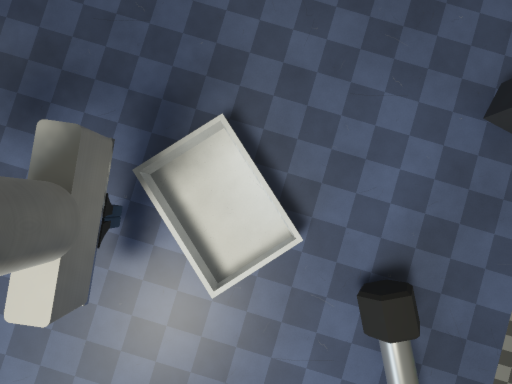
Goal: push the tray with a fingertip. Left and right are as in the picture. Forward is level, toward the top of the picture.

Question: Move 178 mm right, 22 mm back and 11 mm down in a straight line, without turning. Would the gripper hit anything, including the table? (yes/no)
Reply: yes
